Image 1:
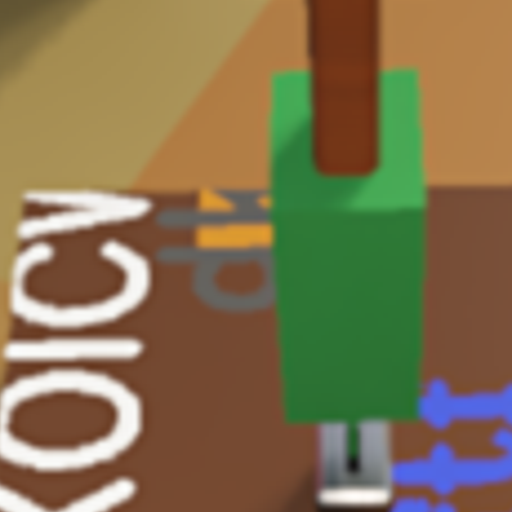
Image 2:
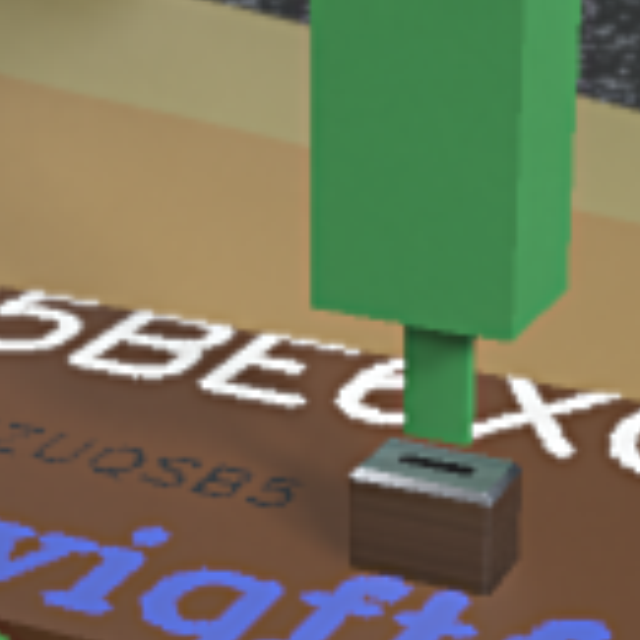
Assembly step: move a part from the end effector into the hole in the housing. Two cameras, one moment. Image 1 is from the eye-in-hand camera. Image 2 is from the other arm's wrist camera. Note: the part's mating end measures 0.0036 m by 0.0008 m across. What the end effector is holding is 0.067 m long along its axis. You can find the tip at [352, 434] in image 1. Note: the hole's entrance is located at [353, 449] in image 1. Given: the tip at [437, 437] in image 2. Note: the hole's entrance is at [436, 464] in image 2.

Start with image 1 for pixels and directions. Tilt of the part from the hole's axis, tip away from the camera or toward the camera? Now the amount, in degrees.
0°

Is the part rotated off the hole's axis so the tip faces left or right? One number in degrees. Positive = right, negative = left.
0

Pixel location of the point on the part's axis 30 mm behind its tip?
[344, 44]

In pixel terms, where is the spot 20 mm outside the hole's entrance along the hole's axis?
[348, 218]

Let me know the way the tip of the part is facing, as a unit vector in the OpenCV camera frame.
[0.01, 0.52, 0.86]

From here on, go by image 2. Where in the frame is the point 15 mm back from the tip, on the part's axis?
[444, 150]

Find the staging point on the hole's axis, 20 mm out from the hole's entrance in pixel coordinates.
[446, 78]

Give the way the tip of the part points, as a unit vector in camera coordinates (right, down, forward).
[-0.03, 0.94, 0.34]

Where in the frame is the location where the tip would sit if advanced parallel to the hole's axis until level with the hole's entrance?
[436, 464]

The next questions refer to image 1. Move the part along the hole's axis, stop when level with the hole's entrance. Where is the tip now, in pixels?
[353, 449]
